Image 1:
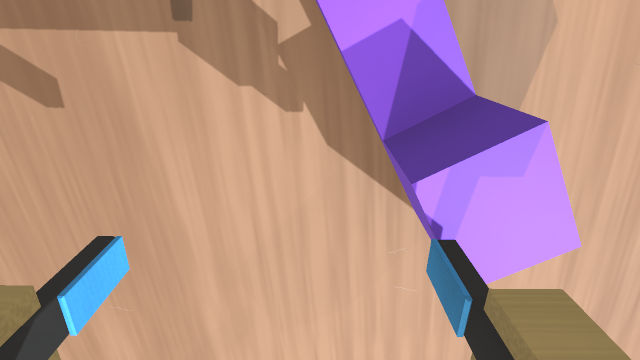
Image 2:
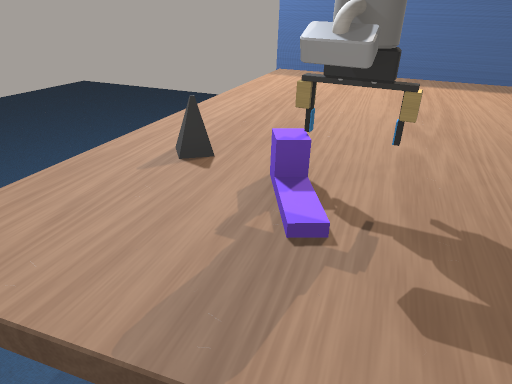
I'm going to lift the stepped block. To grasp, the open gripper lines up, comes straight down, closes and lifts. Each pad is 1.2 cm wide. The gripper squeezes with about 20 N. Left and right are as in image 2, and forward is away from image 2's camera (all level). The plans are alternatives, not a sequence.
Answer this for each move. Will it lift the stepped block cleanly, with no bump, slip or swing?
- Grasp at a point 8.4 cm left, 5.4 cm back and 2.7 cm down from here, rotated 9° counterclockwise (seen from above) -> No.
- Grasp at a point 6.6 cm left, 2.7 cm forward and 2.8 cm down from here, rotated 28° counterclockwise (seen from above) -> Yes.
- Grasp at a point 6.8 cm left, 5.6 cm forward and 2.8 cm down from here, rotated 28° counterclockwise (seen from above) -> No.
